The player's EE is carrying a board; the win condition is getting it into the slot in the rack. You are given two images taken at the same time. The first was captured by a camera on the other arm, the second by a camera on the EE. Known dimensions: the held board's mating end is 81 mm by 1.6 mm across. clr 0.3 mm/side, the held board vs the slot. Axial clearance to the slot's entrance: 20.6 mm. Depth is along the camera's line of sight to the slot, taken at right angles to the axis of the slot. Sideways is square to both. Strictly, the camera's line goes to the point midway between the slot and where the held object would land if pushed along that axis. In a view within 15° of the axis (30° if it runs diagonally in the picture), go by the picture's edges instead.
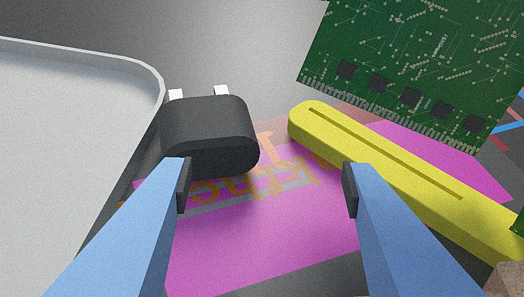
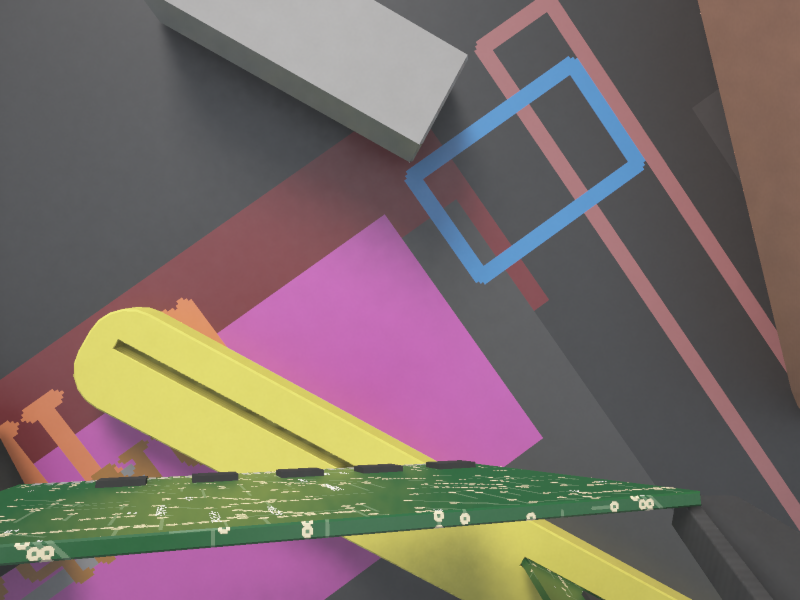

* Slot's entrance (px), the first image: (379, 150)
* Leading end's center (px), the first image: (384, 118)
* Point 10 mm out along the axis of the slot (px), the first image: (384, 133)
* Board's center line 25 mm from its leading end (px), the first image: (413, 66)
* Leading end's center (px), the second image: (263, 476)
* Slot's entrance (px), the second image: (283, 434)
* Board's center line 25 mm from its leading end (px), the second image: (283, 487)
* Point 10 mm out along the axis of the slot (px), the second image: (278, 446)
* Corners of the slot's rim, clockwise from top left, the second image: (123, 342), (441, 512), (436, 521), (118, 351)
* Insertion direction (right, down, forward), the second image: [-0.08, -0.04, 1.00]
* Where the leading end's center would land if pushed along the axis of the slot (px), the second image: (275, 447)
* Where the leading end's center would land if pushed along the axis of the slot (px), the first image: (375, 153)
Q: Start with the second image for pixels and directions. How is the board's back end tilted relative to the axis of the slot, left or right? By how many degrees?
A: 8° right
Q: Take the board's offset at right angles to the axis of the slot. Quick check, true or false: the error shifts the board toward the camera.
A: False
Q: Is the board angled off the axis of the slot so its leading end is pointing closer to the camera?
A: No
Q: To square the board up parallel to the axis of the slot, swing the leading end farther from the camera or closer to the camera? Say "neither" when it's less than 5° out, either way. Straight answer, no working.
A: Closer
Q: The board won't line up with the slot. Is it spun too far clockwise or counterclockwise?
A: It's spun 29° too far counterclockwise.
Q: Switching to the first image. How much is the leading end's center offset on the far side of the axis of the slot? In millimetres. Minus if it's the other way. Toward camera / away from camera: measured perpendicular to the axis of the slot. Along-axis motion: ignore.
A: -3
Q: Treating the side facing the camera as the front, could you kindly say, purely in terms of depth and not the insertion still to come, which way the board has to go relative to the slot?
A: Toward the back
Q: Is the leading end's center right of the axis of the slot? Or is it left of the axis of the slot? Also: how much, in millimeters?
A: 1 mm left
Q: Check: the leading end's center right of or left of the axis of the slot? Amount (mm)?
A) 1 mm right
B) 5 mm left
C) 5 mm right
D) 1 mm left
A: D
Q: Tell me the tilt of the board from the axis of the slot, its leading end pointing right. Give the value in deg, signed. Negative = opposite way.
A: -13
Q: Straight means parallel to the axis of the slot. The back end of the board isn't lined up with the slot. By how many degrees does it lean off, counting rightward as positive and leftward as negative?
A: +13°
